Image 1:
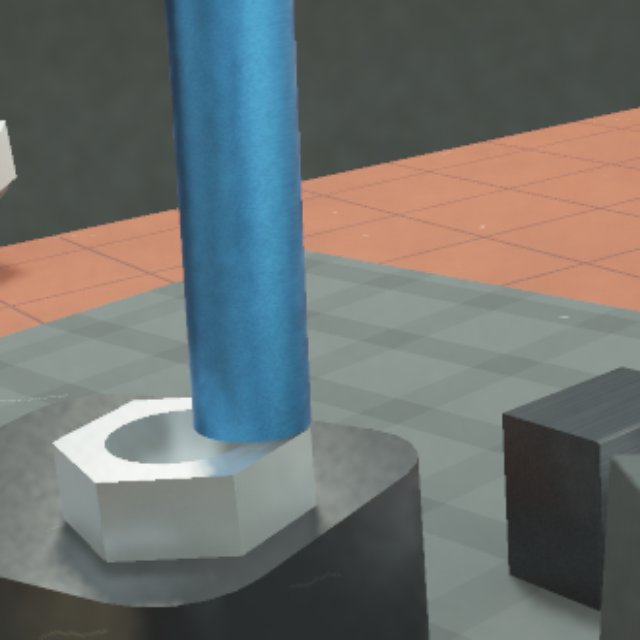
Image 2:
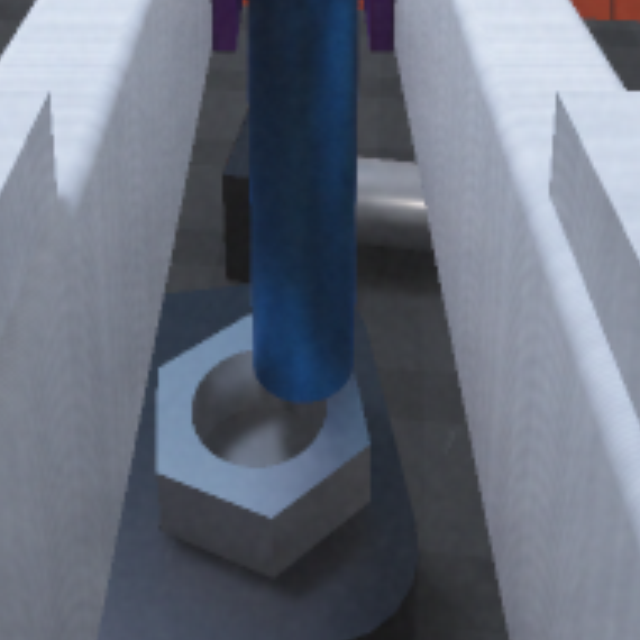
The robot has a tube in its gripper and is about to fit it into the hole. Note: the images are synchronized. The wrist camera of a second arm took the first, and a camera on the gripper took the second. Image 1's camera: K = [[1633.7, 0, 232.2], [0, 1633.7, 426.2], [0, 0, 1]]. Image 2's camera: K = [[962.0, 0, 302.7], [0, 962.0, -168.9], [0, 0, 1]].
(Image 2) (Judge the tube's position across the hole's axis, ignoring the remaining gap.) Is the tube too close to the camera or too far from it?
Too far
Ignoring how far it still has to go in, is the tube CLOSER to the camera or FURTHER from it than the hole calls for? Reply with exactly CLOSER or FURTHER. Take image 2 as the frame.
FURTHER
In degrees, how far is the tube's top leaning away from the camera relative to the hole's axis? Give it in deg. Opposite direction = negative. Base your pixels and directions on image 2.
3
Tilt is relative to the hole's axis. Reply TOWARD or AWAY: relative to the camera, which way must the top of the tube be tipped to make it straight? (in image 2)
TOWARD
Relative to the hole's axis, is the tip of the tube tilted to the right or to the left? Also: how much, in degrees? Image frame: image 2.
left, 1 deg
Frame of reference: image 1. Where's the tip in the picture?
(252, 422)
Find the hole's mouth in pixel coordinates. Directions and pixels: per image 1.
(179, 435)
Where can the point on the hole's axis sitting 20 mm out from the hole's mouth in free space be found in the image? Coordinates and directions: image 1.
(160, 271)
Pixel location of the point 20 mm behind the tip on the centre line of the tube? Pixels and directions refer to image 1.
(243, 257)
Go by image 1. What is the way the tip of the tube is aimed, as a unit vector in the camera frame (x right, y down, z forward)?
[0.06, 0.95, 0.32]
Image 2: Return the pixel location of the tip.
(303, 360)
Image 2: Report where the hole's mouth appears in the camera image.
(259, 404)
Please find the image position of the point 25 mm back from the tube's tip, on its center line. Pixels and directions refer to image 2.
(303, 204)
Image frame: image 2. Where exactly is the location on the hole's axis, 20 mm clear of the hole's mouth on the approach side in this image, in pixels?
(255, 282)
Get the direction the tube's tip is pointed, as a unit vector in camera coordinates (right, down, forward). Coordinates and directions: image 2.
[0.00, 0.97, 0.26]
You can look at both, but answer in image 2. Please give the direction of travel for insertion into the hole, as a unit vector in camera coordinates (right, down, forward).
[0.01, 0.95, 0.31]
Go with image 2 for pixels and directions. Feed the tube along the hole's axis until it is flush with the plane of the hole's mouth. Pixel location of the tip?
(303, 363)
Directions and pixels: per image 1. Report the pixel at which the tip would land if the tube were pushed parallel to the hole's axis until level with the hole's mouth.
(252, 426)
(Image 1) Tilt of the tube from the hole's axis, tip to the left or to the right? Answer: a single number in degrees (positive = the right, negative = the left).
-2
